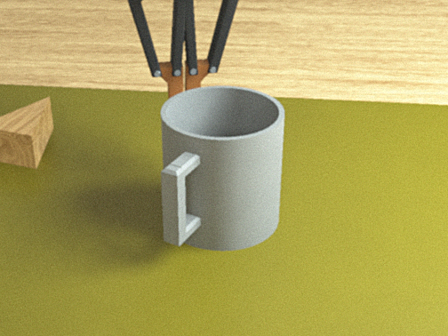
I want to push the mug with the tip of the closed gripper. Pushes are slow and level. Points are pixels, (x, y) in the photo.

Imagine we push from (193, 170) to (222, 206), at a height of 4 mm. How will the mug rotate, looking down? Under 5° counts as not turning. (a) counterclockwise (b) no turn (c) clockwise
c
